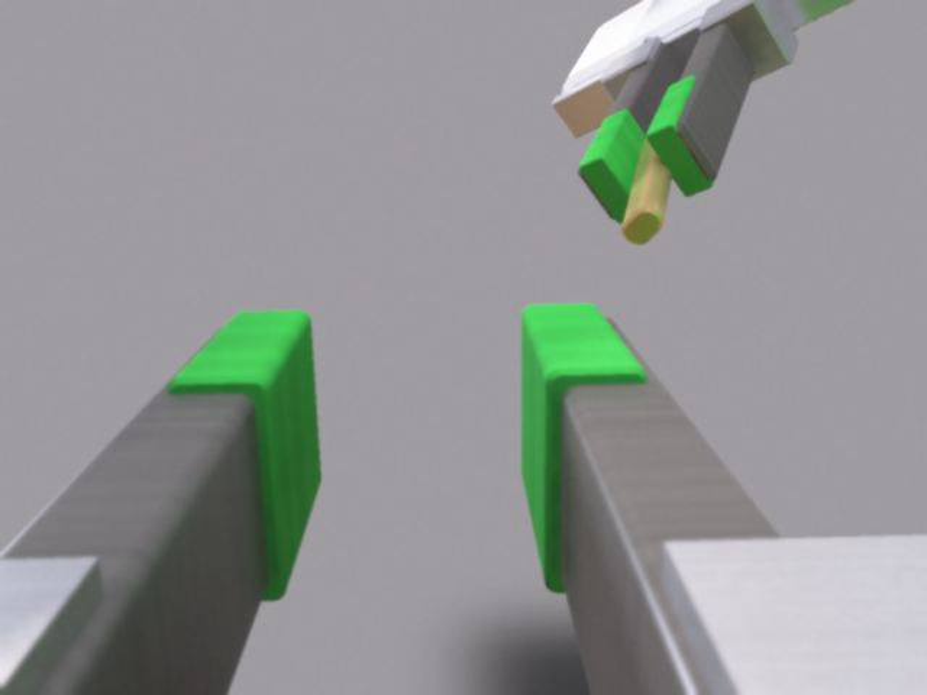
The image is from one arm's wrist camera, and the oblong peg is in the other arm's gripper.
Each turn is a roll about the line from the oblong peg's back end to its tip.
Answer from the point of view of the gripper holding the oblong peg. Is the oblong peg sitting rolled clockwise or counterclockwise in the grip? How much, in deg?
20.7 deg clockwise
